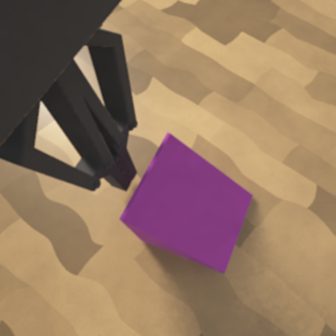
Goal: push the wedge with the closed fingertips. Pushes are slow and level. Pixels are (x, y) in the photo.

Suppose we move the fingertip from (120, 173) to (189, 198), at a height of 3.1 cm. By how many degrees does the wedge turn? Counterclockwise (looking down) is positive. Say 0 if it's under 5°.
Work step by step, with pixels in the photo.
In the photo, it goes mostly right.
The center of mass is at (185, 205). Projected to the push's height, it's at (182, 196).
The push's line passes through the center of mass.
Pushing right, through the center of mass, slides it with almost no turn.
Answer: 0
